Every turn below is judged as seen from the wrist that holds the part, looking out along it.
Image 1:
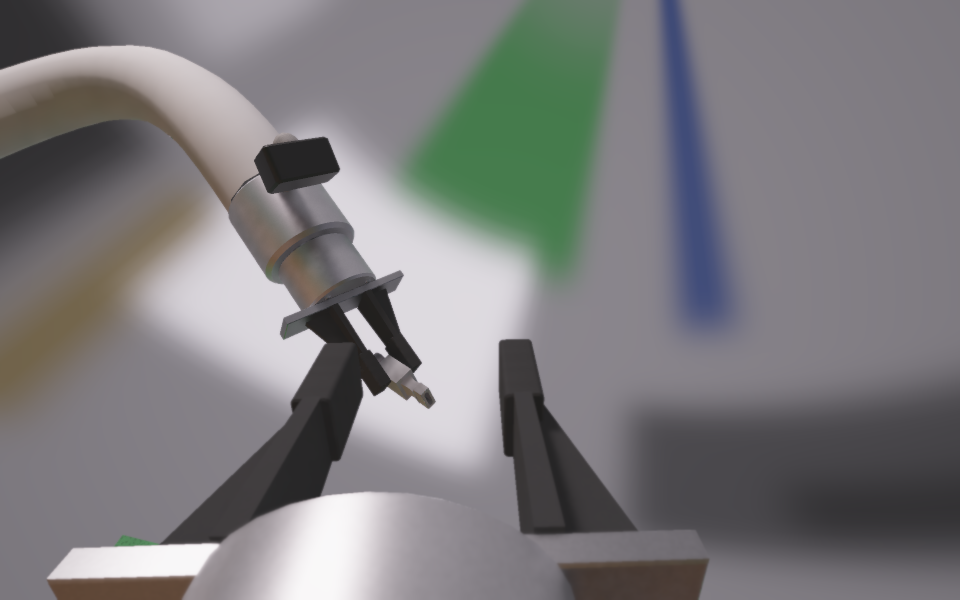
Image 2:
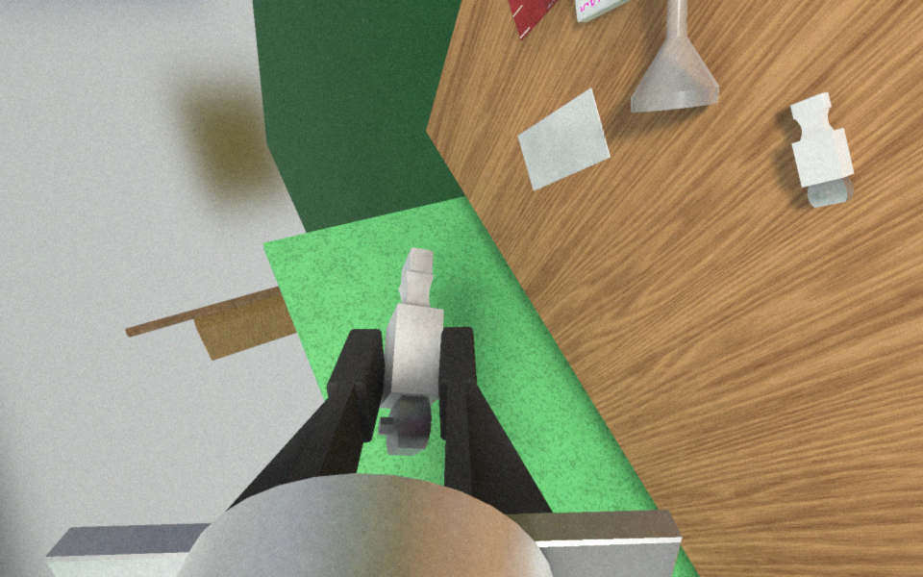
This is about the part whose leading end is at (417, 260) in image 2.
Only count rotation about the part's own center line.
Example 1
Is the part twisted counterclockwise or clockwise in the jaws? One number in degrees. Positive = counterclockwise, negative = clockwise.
-18
